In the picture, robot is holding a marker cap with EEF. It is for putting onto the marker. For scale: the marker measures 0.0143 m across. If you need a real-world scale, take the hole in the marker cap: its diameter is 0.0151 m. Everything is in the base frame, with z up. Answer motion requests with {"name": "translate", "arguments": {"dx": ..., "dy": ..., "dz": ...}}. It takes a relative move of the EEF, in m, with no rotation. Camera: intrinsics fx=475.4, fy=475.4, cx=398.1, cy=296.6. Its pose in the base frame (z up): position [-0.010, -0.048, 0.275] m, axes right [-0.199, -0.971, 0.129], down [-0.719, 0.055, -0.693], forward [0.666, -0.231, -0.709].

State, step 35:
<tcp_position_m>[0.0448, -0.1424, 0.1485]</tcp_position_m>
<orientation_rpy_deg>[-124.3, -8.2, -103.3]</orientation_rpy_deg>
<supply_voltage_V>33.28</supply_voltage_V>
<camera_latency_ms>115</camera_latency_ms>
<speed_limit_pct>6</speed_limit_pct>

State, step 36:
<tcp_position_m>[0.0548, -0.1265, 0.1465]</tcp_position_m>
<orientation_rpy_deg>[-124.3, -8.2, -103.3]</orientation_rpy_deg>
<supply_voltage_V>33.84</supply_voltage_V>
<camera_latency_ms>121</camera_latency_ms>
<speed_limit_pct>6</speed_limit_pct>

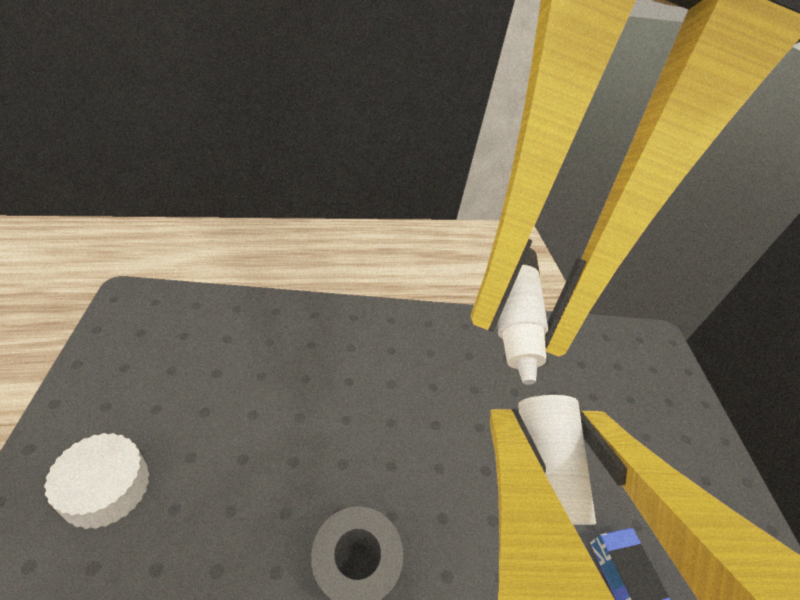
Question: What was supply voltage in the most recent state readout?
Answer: 33.84 V

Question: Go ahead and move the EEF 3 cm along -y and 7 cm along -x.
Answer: {"name": "translate", "arguments": {"dx": -0.0700, "dy": -0.0300, "dz": 0.0000}}
